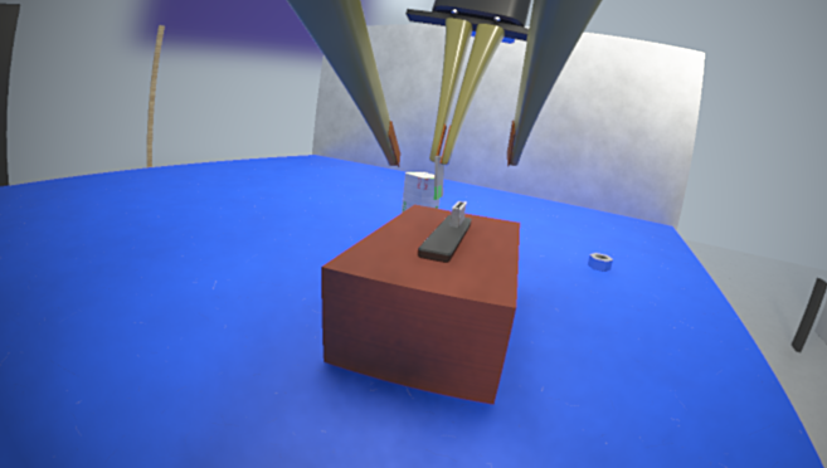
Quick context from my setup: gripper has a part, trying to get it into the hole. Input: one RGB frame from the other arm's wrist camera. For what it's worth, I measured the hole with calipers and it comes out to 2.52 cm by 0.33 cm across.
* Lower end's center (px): (438, 198)
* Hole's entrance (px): (459, 204)
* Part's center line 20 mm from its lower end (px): (439, 172)
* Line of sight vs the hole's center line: 78.0 deg
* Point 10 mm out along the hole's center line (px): (461, 191)
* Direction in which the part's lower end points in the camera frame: [-0.04, 0.99, 0.13]
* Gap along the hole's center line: 2.2 mm
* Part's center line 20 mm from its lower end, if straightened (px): (442, 172)
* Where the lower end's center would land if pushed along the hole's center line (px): (438, 201)
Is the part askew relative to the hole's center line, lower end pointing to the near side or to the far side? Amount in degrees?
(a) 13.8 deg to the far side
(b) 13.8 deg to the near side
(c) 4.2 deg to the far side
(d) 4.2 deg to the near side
d
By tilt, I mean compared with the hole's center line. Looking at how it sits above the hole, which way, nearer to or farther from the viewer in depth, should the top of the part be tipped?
Toward the viewer
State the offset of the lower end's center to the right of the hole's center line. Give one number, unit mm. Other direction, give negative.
-16.3
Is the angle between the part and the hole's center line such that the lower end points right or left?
Right
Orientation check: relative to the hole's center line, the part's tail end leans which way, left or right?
Left
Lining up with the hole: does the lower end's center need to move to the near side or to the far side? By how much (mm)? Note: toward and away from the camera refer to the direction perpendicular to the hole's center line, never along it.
Unclear from this view: somewhere between 19.0 mm to the near side and 0.0 mm. A closer look or another angle would help.
